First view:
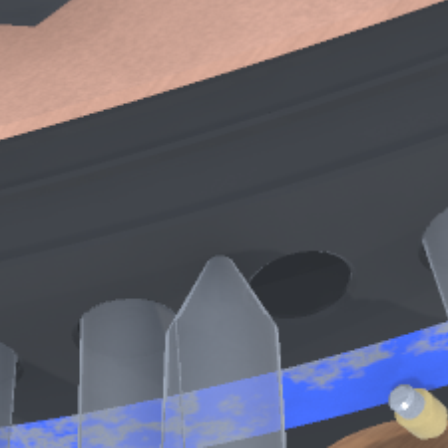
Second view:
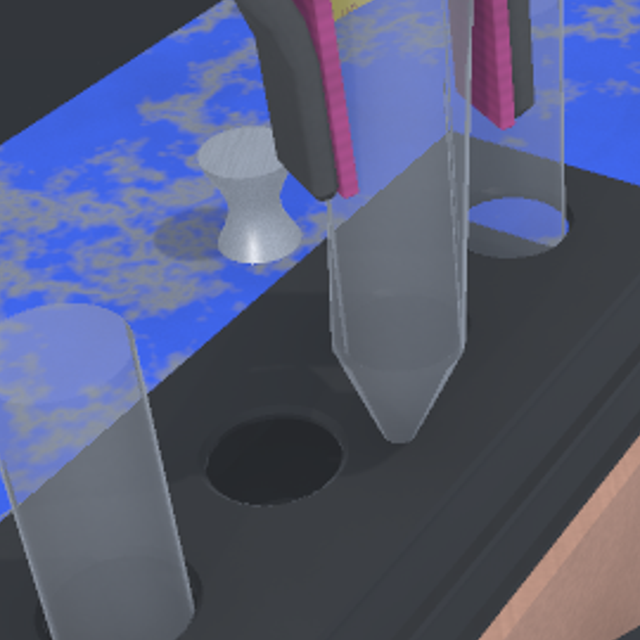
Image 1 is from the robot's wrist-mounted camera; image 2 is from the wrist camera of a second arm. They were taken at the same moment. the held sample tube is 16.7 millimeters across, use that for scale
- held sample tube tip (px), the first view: (219, 264)
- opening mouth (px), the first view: (300, 290)
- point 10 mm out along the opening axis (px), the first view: (310, 337)
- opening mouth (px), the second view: (273, 453)
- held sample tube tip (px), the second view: (399, 433)
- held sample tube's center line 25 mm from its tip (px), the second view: (398, 274)
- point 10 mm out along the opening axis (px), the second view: (263, 394)
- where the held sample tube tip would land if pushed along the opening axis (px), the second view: (399, 435)
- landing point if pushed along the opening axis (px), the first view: (219, 263)
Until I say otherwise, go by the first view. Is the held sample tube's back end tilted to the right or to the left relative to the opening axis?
left
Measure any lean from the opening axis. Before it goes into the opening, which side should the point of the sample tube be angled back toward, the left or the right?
It should be angled back toward the left.
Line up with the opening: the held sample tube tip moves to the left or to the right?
right
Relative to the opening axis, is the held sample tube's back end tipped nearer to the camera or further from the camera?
nearer
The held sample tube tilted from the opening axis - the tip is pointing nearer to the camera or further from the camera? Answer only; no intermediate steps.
further
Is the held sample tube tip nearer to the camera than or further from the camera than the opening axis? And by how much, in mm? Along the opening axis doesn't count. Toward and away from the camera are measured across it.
nearer, 11 mm
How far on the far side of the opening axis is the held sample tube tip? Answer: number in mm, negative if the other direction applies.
-11
